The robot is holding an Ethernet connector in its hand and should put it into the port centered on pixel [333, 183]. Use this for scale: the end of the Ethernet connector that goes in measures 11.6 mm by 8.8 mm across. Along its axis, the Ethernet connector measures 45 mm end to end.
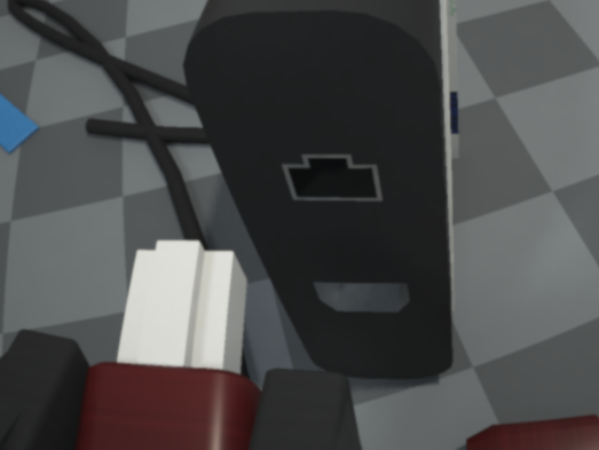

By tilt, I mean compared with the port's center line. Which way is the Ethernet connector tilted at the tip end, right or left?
Left

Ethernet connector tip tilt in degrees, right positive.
-5.2

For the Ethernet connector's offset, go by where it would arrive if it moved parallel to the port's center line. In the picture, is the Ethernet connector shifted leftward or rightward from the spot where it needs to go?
It's shifted leftward.

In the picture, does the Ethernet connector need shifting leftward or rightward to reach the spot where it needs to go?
It needs shifting rightward.

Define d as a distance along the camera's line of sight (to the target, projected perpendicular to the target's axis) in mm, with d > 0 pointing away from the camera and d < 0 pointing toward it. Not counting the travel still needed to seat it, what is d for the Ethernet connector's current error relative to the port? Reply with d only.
-6.2

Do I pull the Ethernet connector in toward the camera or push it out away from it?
Push it out away from the camera, 6.2 mm.
